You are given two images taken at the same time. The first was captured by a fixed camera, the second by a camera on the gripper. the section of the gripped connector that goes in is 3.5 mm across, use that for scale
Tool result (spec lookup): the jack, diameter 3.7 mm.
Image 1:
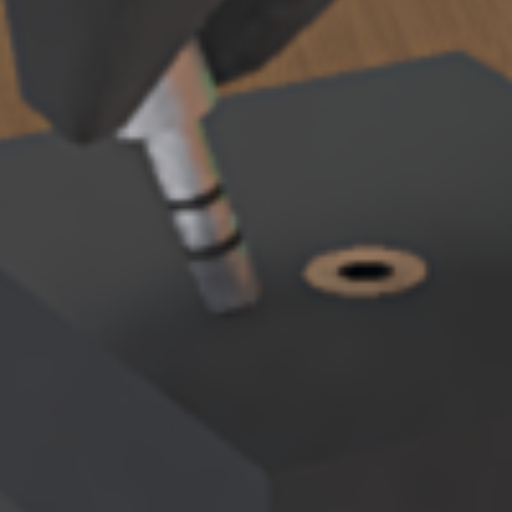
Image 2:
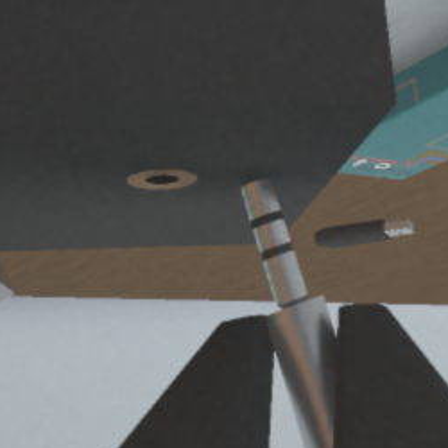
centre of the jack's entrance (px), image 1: [365, 271]
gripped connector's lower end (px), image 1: [236, 304]
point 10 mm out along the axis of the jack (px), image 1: [363, 126]
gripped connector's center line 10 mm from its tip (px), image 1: [185, 166]
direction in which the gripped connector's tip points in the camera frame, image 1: [0.22, 0.88, 0.42]
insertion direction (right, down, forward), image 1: [-0.05, 0.94, 0.33]
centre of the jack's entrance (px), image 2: [162, 179]
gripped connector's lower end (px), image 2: [254, 179]
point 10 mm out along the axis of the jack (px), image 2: [161, 273]
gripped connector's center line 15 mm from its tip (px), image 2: [296, 315]
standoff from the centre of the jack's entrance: 1 mm
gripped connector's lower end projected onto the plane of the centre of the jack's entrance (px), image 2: [254, 174]
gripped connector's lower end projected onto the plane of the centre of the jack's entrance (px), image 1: [236, 311]
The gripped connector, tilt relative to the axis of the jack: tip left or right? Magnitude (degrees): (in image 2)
15 degrees left
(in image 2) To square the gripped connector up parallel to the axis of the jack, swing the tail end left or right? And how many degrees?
15 degrees left
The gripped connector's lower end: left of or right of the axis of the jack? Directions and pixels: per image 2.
right
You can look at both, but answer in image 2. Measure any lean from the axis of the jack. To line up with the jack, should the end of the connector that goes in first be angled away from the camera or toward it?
away
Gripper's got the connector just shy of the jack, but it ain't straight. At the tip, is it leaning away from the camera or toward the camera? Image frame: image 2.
Toward
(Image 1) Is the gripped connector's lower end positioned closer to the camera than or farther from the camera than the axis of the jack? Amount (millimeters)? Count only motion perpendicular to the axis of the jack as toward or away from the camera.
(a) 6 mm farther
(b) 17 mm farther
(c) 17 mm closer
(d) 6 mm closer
d
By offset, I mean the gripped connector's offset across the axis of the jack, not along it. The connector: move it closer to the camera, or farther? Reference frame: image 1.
Farther
